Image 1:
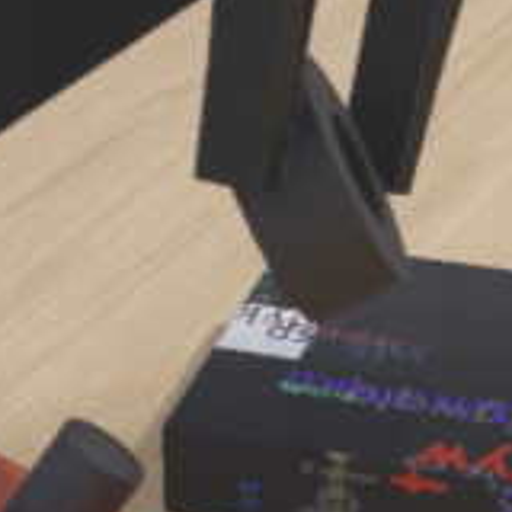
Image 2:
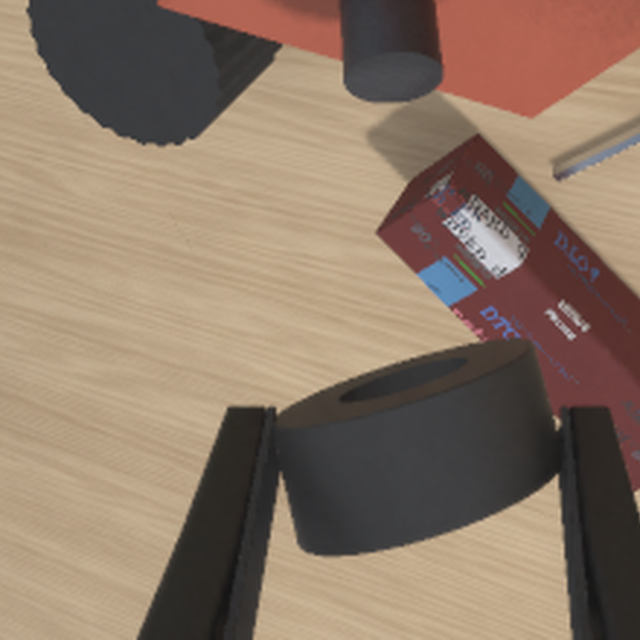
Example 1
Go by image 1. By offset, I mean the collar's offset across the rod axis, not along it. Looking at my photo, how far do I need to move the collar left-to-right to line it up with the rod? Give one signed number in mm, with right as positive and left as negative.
+1.0 mm
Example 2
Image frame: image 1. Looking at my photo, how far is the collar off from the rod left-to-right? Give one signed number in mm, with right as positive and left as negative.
-1.0 mm
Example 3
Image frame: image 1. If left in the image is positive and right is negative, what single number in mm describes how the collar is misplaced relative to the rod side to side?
+1.0 mm
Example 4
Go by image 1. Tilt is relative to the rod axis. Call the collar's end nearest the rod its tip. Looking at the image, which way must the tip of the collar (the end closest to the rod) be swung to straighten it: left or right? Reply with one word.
right
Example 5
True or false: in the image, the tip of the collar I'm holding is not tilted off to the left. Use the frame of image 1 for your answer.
False
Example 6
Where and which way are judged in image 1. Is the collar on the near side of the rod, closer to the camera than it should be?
Yes
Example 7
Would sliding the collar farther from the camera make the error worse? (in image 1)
No
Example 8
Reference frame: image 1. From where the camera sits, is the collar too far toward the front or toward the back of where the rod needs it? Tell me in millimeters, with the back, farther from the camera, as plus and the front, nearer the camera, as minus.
-1.8 mm
